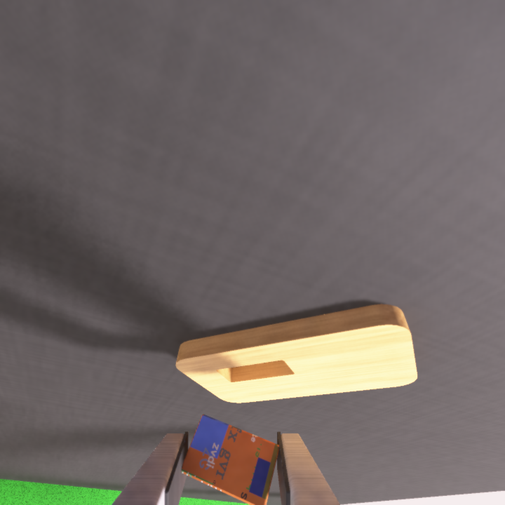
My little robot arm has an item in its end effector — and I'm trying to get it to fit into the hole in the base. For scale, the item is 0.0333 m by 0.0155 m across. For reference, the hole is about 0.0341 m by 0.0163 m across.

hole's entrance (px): (255, 372)
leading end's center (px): (240, 431)
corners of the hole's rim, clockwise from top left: (215, 370), (283, 359), (295, 374), (230, 382)
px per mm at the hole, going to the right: 2.1
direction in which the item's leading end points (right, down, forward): [0.33, -0.75, 0.58]
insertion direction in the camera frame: [0.04, -0.71, 0.71]
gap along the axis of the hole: 24 mm
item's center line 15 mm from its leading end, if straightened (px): (238, 476)
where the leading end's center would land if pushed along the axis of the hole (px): (244, 373)

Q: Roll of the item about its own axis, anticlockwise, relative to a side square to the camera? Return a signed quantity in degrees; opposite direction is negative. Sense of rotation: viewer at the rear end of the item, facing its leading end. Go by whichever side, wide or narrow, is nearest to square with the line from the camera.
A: 4

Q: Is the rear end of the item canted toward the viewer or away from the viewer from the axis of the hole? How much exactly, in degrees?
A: away, 7°

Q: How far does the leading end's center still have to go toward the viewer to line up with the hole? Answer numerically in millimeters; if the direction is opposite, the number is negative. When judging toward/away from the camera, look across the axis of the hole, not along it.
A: 2

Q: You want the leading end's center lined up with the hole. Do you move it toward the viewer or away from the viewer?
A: toward

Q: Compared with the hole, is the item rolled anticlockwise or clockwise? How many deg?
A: clockwise, 25°

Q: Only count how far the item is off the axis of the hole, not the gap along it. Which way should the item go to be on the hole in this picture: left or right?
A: right

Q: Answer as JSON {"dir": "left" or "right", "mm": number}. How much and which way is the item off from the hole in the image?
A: {"dir": "left", "mm": 5}
